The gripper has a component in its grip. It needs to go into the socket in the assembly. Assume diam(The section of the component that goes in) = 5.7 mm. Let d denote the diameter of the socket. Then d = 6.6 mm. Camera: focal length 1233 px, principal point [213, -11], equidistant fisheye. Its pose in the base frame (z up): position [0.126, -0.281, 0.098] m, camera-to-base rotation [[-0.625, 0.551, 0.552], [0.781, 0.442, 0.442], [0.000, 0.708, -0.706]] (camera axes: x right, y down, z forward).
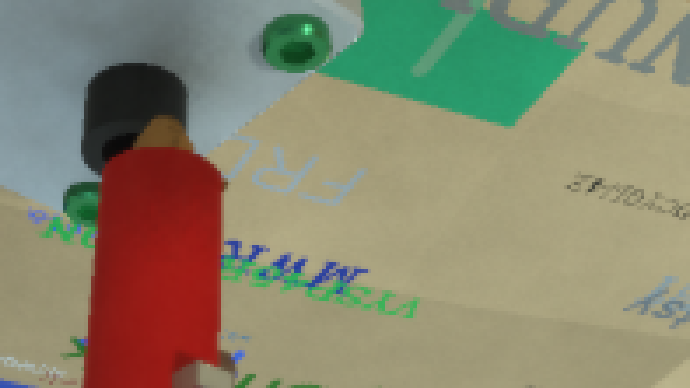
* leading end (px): [165, 125]
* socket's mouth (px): [133, 153]
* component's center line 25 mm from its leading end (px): [151, 363]
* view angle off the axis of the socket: 53 degrees
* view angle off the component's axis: 53 degrees
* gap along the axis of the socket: 1.3 mm
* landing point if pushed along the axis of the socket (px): [165, 115]
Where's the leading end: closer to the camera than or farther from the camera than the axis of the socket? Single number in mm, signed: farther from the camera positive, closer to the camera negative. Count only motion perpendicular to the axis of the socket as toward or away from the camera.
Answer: -6.3
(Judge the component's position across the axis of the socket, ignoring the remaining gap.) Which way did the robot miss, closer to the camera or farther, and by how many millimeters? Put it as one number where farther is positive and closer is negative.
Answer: -6.3 mm
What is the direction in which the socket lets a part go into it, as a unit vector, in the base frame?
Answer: [0.00, 0.00, -1.00]
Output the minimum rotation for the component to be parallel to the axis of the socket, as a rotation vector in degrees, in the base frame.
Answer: [0, -2, 0]
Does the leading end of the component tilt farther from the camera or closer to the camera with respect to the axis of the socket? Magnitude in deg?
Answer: closer, 2 degrees
